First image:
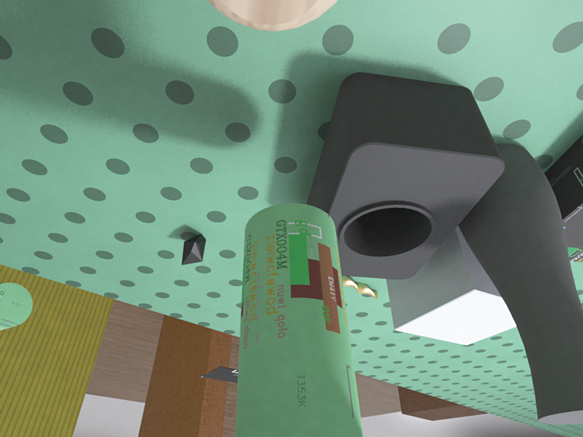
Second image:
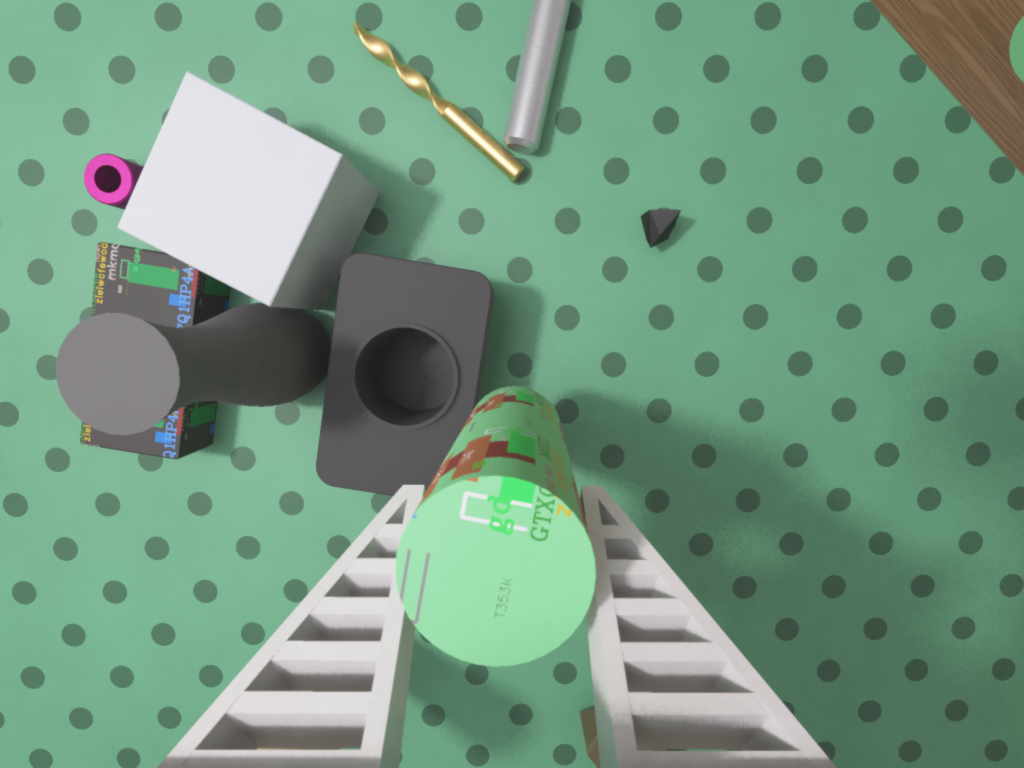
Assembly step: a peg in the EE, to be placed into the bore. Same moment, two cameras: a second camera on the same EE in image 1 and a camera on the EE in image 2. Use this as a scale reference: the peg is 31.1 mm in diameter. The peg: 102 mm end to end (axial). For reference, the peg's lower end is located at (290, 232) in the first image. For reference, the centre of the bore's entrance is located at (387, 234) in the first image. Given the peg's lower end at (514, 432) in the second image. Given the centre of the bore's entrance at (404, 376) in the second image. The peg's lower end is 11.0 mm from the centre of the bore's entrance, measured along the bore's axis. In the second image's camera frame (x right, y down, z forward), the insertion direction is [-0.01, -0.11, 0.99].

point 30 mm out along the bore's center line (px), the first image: (399, 304)
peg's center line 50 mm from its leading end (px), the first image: (296, 385)
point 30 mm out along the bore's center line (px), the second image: (385, 386)
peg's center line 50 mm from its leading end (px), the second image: (508, 475)
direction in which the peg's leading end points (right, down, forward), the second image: [0.03, -0.13, 0.99]
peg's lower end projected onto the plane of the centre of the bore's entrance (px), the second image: (514, 426)
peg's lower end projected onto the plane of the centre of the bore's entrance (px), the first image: (290, 207)
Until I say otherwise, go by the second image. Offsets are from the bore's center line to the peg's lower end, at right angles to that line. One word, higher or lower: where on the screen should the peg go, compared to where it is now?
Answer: higher
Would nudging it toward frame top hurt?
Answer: No
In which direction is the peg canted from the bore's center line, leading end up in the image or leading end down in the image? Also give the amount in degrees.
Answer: up, 1°
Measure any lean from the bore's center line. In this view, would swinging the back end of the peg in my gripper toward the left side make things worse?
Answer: Yes
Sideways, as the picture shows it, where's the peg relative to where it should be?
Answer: Too far right
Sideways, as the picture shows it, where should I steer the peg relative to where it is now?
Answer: Further left
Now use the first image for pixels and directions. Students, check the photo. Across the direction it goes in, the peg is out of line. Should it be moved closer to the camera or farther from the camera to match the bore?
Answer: Farther
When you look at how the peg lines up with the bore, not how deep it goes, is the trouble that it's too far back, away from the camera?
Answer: No
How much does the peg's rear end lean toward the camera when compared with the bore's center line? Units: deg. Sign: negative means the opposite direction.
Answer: 1
